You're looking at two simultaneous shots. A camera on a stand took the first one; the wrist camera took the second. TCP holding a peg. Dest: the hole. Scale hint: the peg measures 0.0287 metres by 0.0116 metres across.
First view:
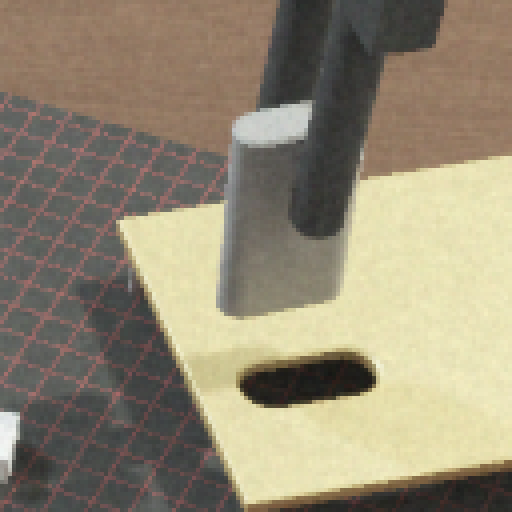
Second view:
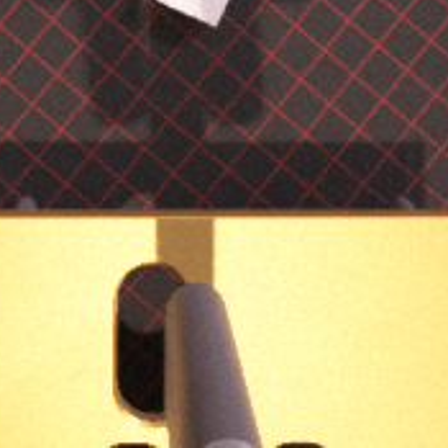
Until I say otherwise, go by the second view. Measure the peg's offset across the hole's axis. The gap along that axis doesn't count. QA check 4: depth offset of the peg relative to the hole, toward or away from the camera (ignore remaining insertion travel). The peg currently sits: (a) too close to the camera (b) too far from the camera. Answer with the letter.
a

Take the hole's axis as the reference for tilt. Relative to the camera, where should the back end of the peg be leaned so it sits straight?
Away from the camera

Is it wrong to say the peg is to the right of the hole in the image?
No
